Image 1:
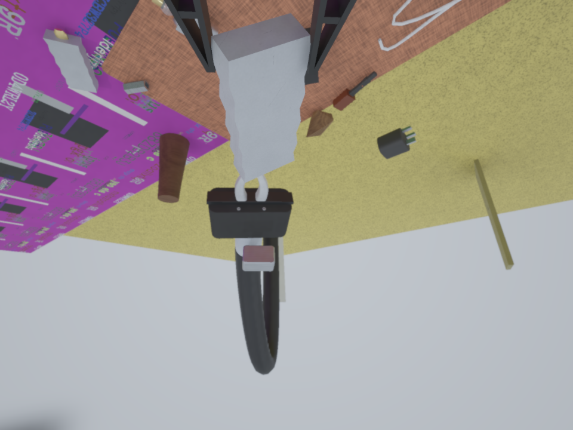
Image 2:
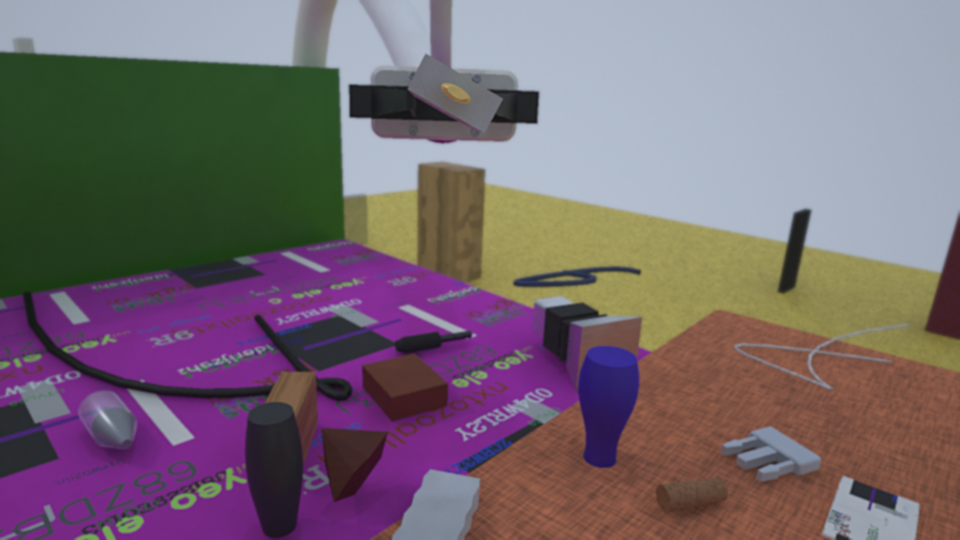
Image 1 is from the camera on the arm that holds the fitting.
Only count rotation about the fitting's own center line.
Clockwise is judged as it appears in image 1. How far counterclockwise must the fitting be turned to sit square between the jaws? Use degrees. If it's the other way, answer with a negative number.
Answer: -27
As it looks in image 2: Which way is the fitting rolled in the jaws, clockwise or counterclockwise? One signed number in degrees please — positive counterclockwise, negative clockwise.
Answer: -27
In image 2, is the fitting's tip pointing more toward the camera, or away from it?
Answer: Toward
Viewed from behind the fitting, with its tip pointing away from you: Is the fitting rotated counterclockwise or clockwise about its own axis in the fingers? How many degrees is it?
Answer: Counterclockwise, 27 degrees
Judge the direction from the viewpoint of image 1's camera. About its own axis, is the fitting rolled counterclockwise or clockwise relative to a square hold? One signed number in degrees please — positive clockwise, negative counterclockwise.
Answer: -27
